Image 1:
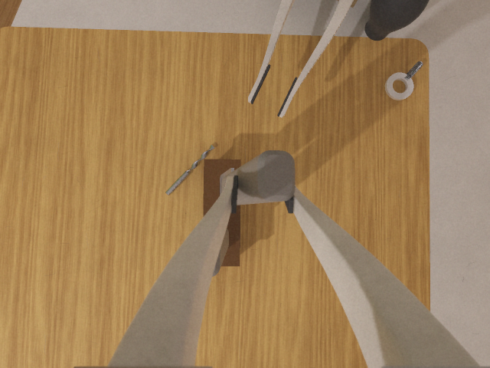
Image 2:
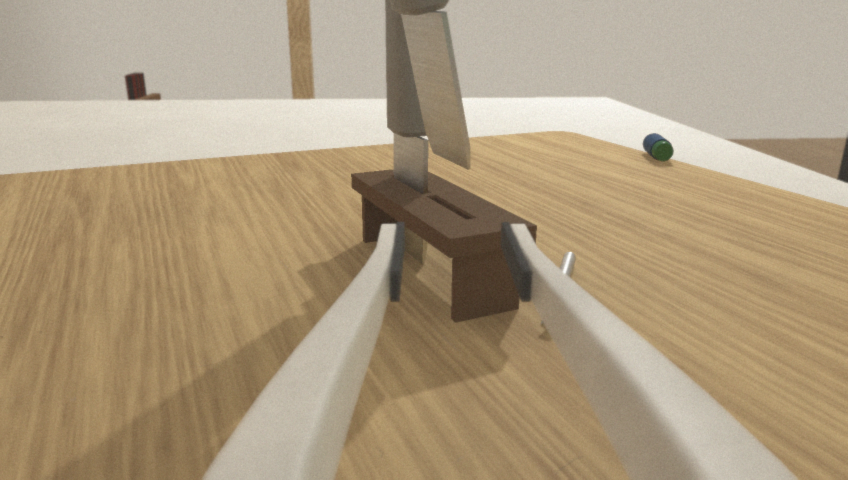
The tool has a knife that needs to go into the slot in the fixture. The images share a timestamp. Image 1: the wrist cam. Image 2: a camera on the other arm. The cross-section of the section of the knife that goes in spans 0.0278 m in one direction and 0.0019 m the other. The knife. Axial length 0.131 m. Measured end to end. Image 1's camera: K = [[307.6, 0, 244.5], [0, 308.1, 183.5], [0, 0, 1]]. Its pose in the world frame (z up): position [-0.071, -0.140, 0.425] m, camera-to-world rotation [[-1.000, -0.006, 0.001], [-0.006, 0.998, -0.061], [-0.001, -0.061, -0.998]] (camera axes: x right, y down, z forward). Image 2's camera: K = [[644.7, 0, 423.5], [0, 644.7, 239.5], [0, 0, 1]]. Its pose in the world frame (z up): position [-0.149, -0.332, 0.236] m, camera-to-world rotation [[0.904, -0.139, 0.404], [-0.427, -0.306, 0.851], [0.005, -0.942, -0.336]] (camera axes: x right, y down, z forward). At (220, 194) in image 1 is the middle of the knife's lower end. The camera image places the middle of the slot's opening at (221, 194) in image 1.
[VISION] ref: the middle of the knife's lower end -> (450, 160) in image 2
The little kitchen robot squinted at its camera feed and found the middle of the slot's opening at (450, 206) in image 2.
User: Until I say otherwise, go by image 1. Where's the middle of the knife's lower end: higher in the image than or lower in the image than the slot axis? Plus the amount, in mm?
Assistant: 0 mm
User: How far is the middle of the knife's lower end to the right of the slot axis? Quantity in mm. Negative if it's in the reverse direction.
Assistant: 0
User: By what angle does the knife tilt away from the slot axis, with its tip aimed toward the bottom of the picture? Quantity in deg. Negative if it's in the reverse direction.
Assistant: +1.4
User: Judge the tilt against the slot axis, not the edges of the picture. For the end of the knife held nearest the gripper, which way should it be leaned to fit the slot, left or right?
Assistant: left
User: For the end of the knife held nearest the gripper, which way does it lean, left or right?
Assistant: right
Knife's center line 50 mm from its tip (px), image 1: (233, 189)
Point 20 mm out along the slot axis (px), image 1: (219, 193)
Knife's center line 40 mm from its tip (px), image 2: (427, 38)
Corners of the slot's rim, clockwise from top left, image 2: (428, 196), (435, 195), (474, 217), (467, 218)
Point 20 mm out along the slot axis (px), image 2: (451, 148)
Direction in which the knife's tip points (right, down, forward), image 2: [0.20, 0.87, 0.44]
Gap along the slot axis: 16 mm
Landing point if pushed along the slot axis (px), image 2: (449, 206)
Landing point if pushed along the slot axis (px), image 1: (222, 194)
